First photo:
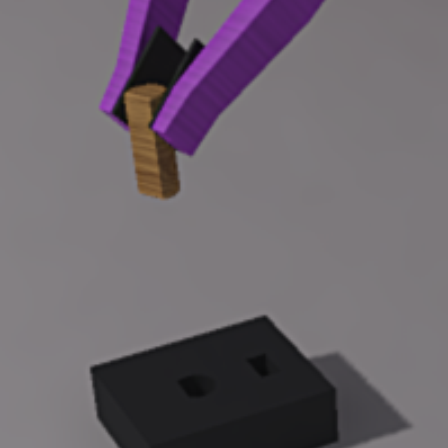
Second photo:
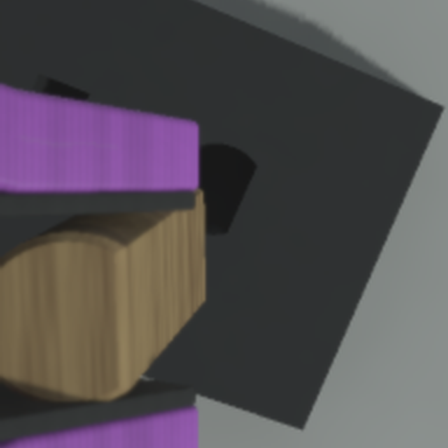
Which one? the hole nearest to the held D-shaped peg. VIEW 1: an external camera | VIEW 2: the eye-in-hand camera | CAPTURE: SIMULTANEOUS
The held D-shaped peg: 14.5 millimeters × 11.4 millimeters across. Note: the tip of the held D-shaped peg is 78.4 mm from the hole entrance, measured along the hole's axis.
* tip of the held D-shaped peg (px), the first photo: [159, 193]
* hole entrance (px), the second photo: [215, 189]

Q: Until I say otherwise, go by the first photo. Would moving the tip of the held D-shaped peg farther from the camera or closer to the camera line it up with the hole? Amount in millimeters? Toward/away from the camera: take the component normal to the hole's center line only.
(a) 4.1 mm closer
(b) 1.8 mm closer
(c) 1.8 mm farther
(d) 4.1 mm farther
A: c

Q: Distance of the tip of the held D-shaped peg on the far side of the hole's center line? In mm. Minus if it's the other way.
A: -1.8
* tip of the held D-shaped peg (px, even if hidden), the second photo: [164, 245]
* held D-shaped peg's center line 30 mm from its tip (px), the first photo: [147, 106]
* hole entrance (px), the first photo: [194, 386]

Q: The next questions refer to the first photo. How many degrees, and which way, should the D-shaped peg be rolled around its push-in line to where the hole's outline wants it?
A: 23° clockwise.

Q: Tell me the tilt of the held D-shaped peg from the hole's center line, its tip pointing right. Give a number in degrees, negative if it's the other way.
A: 1
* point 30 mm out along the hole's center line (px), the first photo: [187, 314]
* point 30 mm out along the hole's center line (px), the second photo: [187, 200]

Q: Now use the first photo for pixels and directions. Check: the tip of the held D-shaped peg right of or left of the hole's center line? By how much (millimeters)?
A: left, 4.7 mm

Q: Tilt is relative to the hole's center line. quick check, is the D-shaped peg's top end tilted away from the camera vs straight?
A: yes

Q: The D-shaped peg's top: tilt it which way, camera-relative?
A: Toward the camera.
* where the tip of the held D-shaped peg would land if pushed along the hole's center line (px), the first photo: [182, 390]
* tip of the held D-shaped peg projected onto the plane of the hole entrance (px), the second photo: [245, 199]

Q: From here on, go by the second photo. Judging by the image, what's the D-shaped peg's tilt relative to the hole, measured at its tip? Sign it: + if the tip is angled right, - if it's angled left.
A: 2°

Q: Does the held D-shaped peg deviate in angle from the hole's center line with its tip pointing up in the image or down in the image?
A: up
